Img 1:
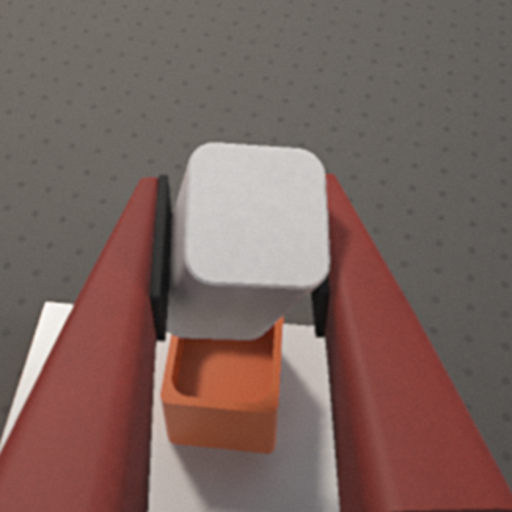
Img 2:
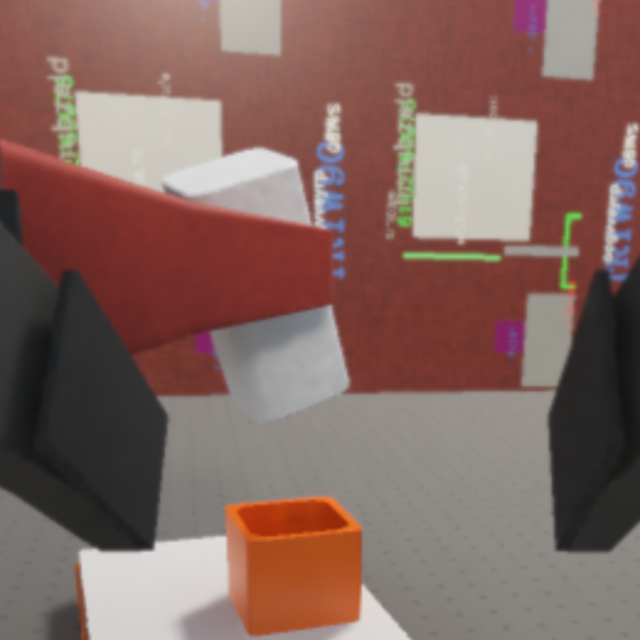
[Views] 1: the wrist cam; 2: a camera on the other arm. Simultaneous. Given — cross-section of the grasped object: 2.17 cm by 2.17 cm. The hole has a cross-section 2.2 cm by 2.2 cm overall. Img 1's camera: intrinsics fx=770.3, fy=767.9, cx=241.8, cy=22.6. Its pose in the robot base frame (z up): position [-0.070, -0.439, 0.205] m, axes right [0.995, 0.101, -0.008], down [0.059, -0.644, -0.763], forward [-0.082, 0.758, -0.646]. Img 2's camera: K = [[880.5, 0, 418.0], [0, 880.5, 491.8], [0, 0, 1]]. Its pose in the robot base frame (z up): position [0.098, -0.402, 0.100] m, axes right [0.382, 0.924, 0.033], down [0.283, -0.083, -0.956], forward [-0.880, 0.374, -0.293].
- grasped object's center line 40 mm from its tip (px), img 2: (237, 205)
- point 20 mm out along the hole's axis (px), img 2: (291, 429)
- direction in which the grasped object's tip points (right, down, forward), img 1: [-0.17, 0.51, 0.84]
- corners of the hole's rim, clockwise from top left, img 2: (232, 507), (325, 498), (354, 528), (253, 538)
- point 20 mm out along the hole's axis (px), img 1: (222, 303)
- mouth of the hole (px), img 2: (291, 517)
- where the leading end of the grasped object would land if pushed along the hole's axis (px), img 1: (219, 350)
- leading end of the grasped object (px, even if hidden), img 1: (215, 281)
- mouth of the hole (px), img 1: (224, 350)
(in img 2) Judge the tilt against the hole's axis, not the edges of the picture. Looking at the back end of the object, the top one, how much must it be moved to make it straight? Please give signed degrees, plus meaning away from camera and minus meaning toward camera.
+16.3°
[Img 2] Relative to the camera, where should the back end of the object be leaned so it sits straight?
Away from the camera
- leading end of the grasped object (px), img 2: (289, 390)
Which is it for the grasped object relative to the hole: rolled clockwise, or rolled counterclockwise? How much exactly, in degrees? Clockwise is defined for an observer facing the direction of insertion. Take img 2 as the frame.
counterclockwise, 6.9°
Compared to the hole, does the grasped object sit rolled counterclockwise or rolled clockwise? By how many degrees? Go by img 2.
counterclockwise, 6.9°
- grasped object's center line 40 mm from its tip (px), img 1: (250, 224)
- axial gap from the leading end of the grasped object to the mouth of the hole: 0.0284 m
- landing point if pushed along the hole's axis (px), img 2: (290, 515)
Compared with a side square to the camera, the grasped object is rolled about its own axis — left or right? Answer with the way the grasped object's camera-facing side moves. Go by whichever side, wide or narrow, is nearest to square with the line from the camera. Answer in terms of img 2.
right
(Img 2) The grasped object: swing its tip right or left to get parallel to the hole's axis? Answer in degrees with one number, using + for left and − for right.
13.6
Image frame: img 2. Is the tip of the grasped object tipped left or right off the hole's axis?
right
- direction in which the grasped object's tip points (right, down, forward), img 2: [0.16, 0.81, 0.56]
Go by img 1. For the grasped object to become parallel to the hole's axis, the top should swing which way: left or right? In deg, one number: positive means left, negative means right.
8.8
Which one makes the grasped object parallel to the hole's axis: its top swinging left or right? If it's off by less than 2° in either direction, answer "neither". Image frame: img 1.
left
